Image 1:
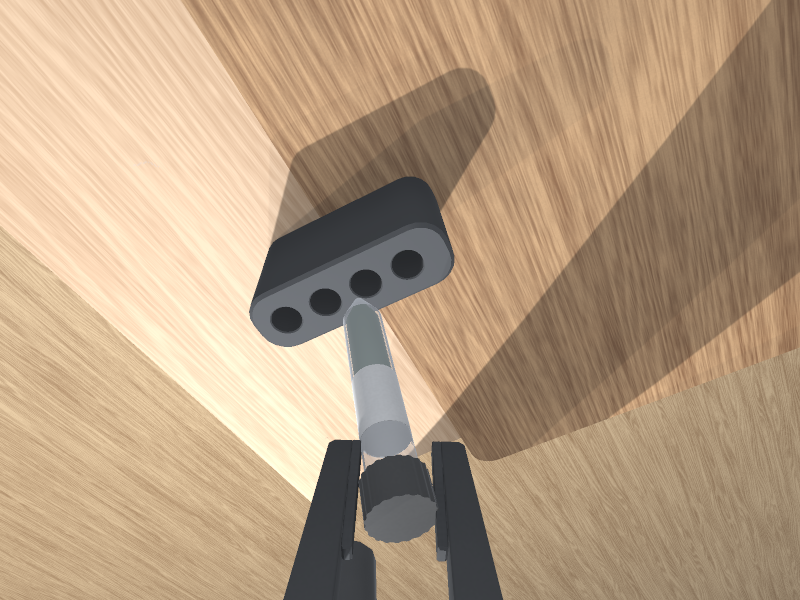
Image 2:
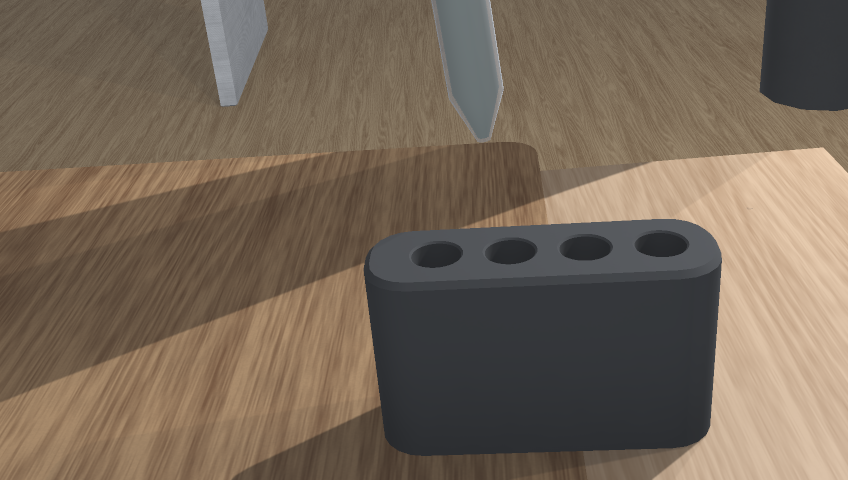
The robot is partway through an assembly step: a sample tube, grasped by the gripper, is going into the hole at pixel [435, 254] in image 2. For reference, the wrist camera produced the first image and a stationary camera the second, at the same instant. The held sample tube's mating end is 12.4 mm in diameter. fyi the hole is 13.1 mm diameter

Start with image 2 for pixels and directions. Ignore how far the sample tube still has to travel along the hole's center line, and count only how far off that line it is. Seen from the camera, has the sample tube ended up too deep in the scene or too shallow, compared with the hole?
Too shallow

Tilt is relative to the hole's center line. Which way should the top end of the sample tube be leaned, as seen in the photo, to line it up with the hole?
Right

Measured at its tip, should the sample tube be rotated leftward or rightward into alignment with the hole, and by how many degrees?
Leftward, 5.7°

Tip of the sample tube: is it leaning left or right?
Right.

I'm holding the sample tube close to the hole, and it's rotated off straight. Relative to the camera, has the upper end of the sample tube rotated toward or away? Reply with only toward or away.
away

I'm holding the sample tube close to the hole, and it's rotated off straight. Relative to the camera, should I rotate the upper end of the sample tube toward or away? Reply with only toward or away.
toward

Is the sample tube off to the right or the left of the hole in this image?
The right

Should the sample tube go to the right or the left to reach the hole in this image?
The left
